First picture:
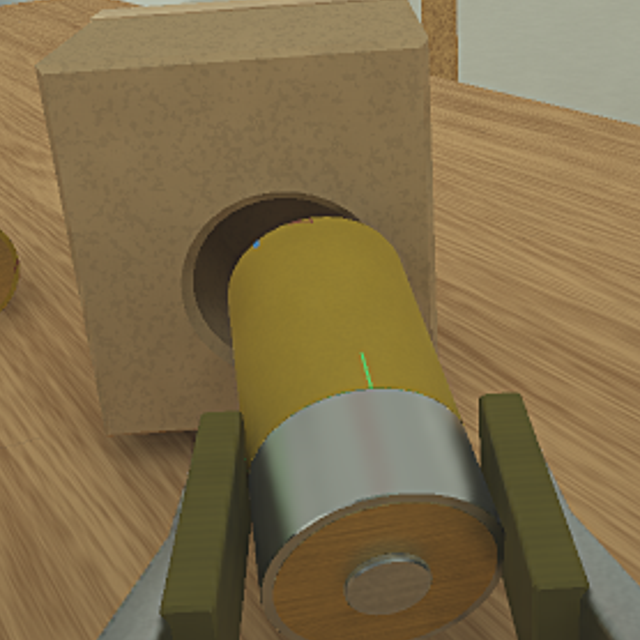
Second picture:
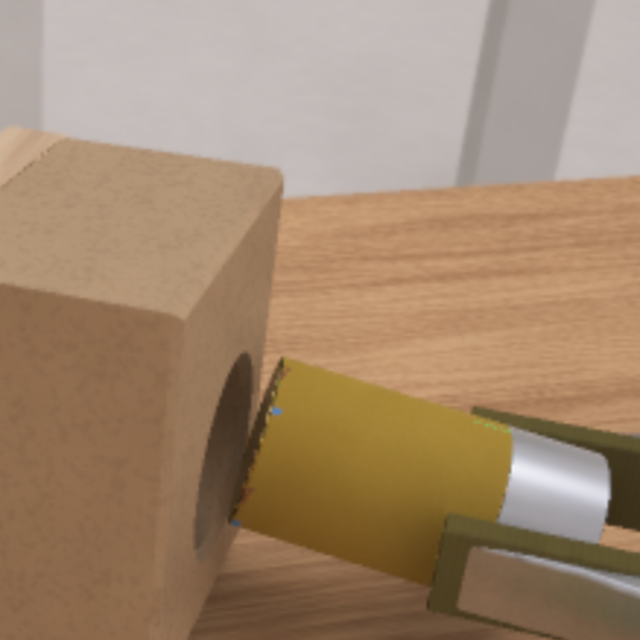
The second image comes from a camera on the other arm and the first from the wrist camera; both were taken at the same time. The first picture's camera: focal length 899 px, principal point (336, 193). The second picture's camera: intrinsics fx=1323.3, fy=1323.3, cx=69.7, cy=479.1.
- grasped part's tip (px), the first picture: (316, 289)
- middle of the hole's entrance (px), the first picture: (286, 289)
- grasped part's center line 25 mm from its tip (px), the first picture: (339, 384)
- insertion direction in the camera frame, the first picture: [-0.01, -0.36, 0.93]
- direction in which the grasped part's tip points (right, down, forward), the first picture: [-0.17, -0.53, 0.83]
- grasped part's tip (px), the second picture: (253, 440)
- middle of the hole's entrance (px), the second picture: (224, 457)
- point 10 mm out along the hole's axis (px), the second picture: (277, 468)
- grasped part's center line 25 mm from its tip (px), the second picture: (382, 480)
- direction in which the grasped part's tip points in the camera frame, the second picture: [-0.95, -0.30, 0.06]
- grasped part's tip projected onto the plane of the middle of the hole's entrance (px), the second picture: (233, 435)
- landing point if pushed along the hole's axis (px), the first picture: (316, 280)
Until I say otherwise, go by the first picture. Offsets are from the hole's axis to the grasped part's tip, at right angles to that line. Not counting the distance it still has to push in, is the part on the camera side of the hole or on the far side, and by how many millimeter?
On the camera side, 2.2 mm.
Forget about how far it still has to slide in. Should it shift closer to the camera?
No
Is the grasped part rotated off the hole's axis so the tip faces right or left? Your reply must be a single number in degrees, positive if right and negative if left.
-9
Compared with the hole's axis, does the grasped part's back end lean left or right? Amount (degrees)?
9 degrees right
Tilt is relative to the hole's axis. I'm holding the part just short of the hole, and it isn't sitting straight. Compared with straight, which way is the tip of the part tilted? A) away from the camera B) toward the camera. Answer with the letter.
B
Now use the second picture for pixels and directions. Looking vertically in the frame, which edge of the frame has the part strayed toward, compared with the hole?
The top edge
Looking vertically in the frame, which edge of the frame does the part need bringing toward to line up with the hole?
The bottom edge
